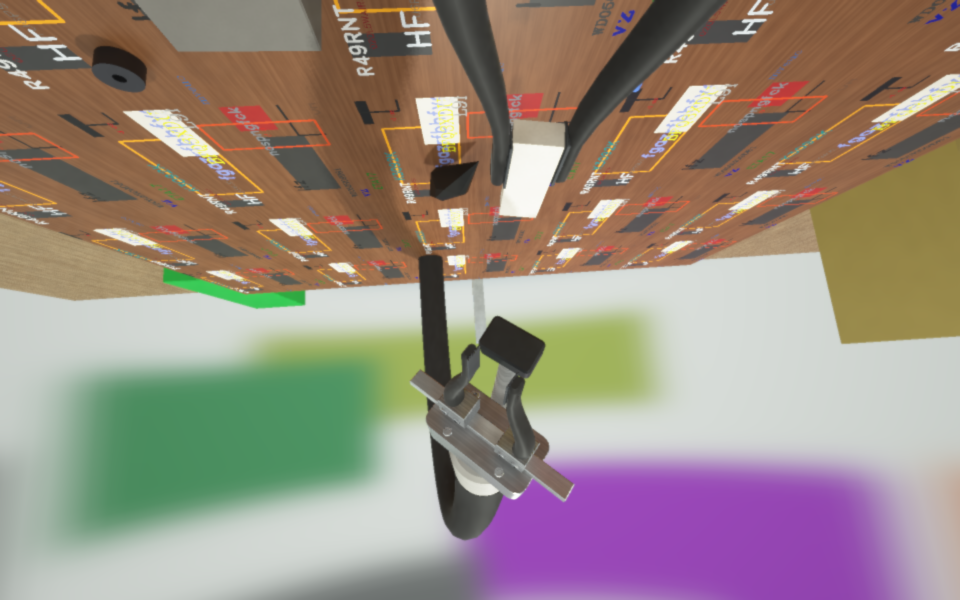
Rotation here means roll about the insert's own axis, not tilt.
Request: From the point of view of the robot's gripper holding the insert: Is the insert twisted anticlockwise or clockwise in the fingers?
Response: Clockwise

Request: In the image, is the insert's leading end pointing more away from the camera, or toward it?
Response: Away

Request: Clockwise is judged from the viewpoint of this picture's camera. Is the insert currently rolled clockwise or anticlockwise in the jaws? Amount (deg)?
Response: 8 degrees clockwise

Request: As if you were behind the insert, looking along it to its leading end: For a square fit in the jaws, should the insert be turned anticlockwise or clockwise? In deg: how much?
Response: 8 degrees anticlockwise
